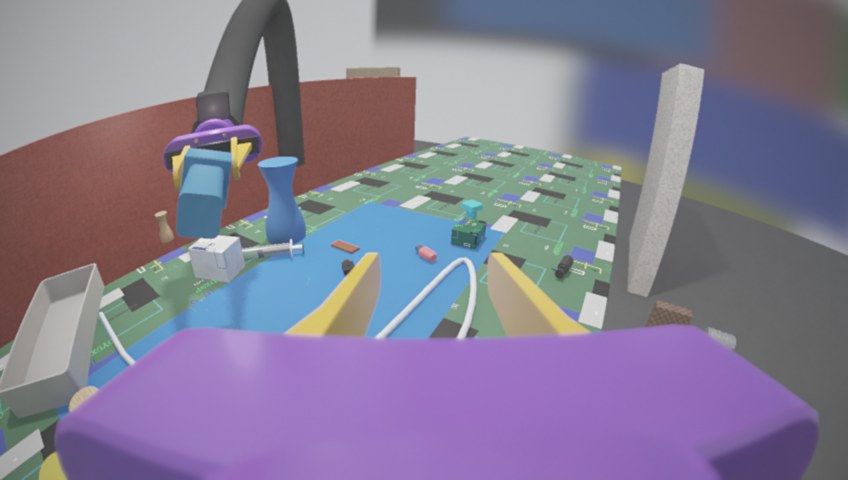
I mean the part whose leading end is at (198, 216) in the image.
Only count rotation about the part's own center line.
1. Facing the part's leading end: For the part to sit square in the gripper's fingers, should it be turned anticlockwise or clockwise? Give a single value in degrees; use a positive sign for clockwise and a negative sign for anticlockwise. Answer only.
-16.8

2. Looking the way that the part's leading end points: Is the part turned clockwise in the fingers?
No

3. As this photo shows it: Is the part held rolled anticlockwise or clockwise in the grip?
Clockwise

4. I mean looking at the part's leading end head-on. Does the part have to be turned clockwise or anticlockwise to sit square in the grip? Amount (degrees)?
16.8° anticlockwise
